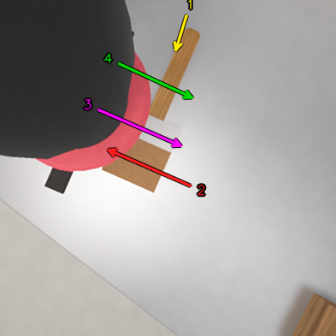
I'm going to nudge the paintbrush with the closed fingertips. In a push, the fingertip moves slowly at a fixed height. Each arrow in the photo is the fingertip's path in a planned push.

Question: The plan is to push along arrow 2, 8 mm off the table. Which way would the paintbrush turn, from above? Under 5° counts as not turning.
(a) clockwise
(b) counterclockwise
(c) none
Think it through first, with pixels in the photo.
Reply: The push goes from (190, 185) to (108, 149).
In the photo, it goes mostly left.
The center of mass is at (152, 123).
The push's line passes below the center of mass.
Pushing left, below the center of mass, turns it clockwise.
Answer: a
